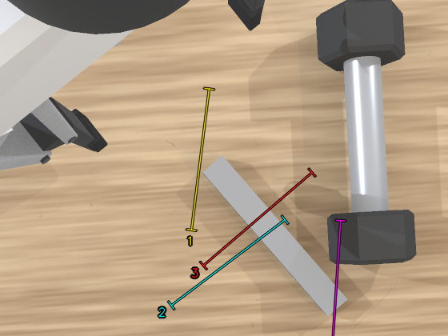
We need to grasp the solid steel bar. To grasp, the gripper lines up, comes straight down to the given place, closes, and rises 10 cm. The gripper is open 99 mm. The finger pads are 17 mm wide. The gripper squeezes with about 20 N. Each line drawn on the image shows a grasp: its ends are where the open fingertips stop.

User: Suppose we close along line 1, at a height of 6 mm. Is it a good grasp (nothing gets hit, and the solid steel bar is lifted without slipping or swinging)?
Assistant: No
